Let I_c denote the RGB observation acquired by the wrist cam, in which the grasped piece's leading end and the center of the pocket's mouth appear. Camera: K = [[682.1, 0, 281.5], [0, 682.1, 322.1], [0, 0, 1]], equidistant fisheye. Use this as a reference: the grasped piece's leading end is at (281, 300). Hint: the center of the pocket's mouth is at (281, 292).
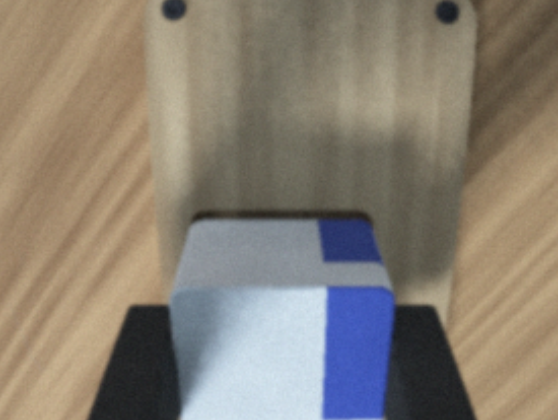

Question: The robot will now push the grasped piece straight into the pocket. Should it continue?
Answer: Yes. It's lined up and straight, so slide it straight in.

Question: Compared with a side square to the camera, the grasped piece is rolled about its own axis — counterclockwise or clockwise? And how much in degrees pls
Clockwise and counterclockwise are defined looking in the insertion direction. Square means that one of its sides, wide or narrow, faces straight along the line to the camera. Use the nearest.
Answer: clockwise, 0.6°

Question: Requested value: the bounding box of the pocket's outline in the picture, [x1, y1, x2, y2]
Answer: [189, 210, 374, 364]

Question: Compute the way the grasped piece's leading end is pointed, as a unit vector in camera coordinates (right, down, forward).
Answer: [-0.01, -0.51, 0.86]

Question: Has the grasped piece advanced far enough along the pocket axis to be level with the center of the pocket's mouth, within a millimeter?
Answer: no

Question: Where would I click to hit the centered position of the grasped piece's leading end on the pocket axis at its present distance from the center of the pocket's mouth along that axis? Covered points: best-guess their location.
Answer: (281, 300)

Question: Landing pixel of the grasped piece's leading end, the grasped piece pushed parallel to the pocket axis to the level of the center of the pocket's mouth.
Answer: (281, 292)
